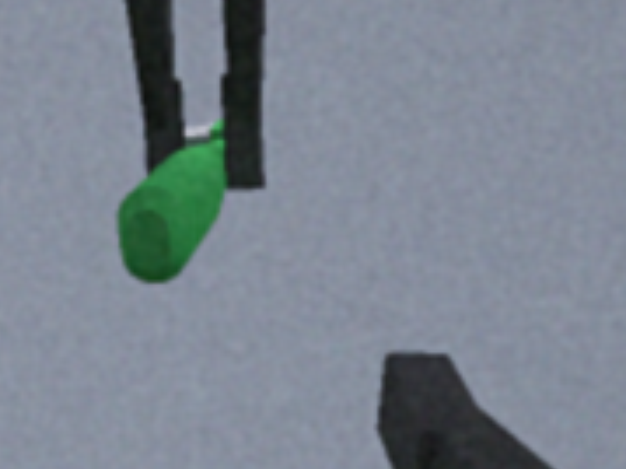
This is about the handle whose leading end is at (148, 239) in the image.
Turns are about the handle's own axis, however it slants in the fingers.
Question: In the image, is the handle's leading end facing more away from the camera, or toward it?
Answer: toward
